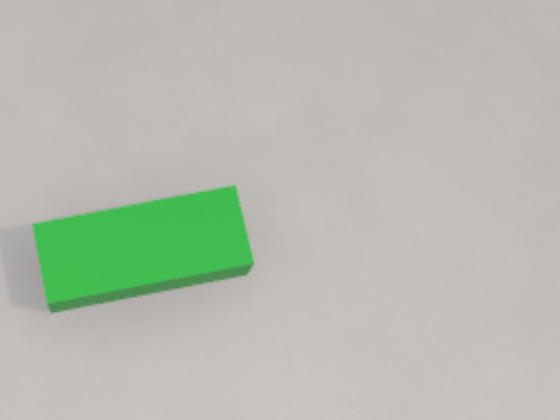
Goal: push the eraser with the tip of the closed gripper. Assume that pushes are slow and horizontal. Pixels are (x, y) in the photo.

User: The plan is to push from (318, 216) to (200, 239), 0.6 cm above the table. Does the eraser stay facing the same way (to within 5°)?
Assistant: Yes.
